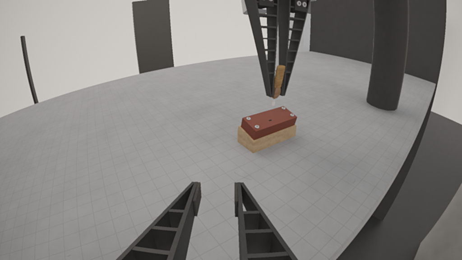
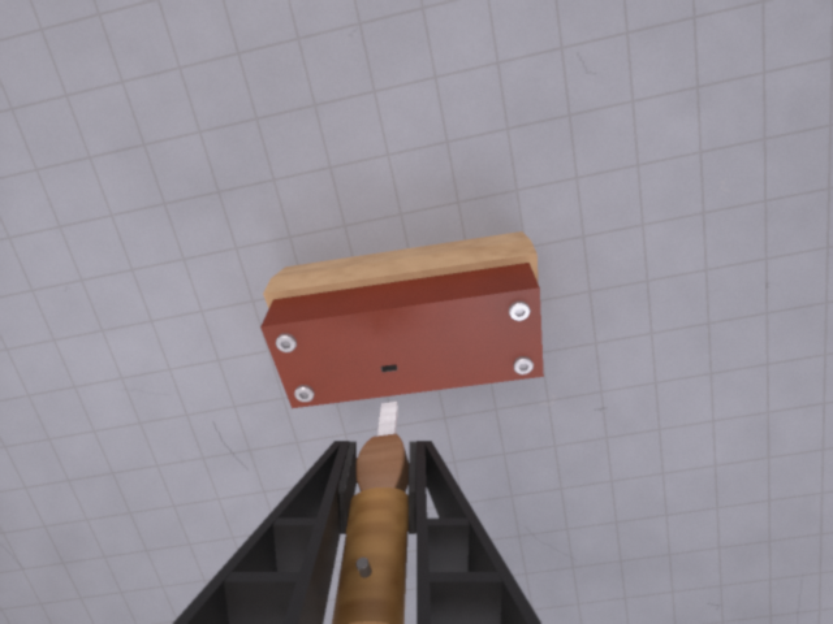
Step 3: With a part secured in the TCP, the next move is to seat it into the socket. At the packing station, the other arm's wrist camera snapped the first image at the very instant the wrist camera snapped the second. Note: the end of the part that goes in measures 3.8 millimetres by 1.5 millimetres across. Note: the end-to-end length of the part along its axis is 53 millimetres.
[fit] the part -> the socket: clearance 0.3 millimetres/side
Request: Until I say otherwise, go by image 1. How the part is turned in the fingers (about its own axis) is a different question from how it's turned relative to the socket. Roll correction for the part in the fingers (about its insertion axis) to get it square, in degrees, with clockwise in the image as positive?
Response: 12°

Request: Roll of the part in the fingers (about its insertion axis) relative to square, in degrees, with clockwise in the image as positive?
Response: -12°

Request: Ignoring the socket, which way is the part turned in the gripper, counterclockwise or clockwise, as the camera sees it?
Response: It's turned counterclockwise in the gripper.

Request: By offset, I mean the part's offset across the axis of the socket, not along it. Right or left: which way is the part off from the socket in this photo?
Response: It's off to the left.

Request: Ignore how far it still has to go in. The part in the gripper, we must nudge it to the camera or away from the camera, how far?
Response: To the camera, 3.5 mm.

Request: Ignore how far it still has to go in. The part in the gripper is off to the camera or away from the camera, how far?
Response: Away from the camera, 3.5 mm.

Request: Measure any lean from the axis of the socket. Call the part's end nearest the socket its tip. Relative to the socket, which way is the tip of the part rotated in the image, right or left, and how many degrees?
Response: Right, 2 degrees

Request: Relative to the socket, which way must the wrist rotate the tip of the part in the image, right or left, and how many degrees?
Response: Left, 2 degrees
